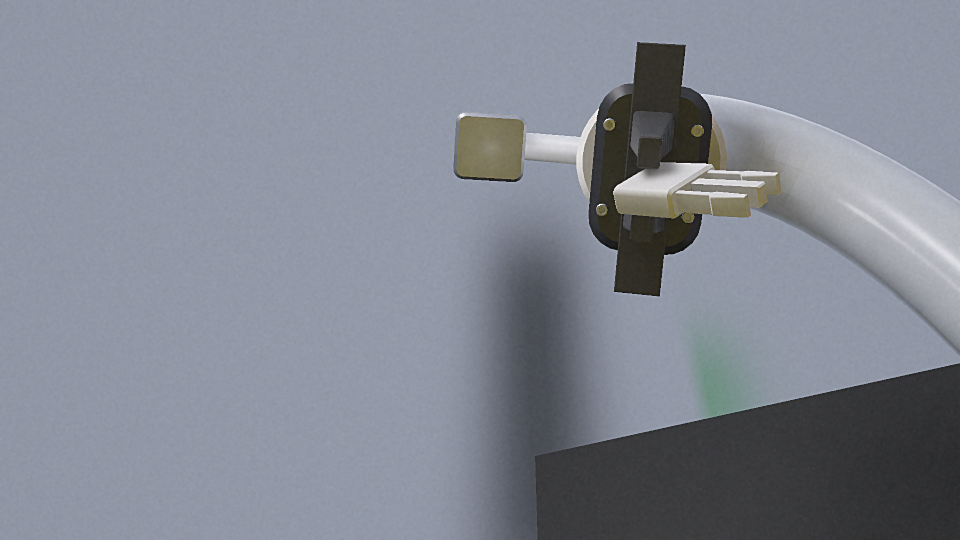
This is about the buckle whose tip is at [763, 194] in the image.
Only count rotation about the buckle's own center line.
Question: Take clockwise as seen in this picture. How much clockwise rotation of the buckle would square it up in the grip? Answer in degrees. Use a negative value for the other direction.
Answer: 20
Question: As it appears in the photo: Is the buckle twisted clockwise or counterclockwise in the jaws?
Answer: counterclockwise
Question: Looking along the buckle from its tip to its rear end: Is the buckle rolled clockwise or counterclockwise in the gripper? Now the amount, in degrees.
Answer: counterclockwise, 20 deg
